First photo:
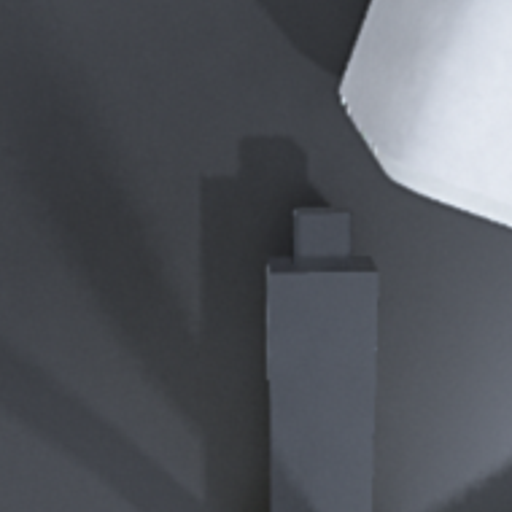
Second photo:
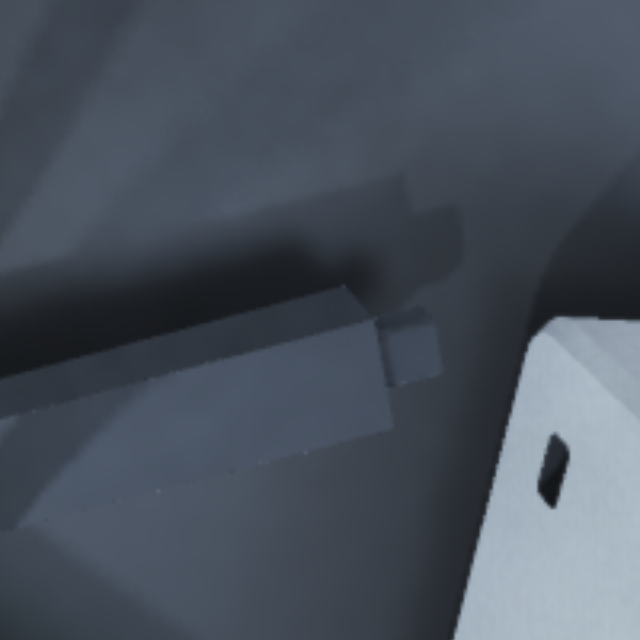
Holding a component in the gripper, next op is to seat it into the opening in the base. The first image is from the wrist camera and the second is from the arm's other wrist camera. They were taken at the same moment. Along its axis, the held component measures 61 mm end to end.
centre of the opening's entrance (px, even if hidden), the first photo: (452, 155)
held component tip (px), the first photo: (322, 210)
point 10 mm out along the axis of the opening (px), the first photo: (405, 269)
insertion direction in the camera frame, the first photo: [0.33, -0.87, -0.36]
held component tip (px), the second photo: (432, 339)
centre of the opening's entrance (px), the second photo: (553, 470)
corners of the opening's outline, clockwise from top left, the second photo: (551, 428), (572, 450), (554, 513), (535, 490)
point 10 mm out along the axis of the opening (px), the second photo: (418, 462)
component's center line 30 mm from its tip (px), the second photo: (47, 441)
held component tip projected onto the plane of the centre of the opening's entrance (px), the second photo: (545, 346)
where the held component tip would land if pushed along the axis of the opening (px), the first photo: (358, 115)
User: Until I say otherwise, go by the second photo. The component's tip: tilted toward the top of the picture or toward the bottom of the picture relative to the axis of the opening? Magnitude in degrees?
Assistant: up, 18.5°
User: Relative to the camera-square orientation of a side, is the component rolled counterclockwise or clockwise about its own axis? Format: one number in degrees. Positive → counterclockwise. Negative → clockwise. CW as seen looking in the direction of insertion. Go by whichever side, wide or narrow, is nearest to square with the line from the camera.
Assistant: -30.6
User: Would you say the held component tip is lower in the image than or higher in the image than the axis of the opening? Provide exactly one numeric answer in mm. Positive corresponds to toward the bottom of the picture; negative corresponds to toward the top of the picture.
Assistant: -9.2
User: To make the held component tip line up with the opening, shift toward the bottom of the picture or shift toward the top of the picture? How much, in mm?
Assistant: down, 9.2 mm
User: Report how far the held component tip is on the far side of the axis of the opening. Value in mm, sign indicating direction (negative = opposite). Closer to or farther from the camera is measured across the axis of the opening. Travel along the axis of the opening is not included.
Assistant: 1.3
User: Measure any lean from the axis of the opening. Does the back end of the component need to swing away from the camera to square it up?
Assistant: No
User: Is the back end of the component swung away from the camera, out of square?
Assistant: Yes
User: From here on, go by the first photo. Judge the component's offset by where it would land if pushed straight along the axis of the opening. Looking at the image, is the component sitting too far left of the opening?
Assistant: Yes
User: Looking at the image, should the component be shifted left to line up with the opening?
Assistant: No
